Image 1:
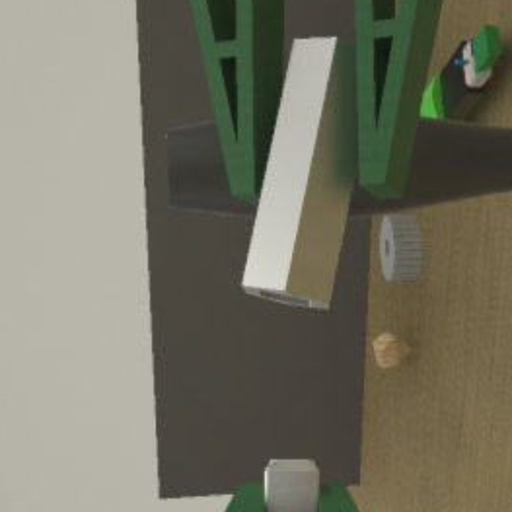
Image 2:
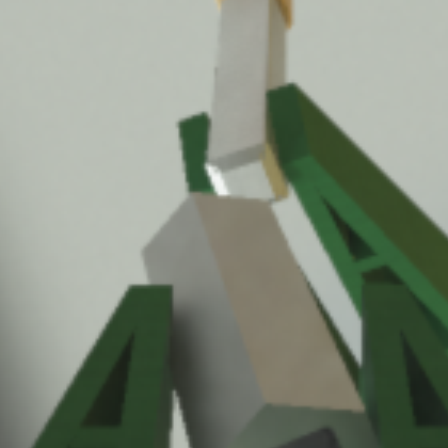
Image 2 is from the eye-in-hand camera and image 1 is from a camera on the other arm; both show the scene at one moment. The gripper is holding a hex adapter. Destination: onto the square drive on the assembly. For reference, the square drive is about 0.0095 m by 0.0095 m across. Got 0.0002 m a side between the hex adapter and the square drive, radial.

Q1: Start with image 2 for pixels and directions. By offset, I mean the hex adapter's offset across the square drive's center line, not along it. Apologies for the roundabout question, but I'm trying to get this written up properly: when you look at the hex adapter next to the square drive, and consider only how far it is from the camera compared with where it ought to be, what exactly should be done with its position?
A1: Move it farther from the camera
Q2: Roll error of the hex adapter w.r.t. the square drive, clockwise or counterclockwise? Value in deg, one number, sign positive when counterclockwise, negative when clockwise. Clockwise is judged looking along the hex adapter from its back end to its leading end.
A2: -1
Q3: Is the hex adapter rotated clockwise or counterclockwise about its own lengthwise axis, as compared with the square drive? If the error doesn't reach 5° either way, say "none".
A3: none
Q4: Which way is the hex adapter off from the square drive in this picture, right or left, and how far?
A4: Left, 3 mm
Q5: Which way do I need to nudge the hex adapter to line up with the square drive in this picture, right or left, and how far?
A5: Right, 3 mm
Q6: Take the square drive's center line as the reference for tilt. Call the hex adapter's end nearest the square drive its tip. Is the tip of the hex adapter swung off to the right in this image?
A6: No.
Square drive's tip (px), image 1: (292, 459)
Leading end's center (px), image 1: (286, 298)
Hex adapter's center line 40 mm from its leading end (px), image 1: (326, 100)
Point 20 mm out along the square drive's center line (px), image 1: (292, 347)
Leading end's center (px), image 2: (217, 257)
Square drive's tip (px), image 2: (247, 185)
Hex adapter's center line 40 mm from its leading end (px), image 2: (279, 434)
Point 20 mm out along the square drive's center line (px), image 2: (244, 256)
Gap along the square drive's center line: 30 mm
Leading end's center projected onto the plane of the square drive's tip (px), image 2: (225, 152)
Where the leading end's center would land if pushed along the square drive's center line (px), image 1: (285, 458)
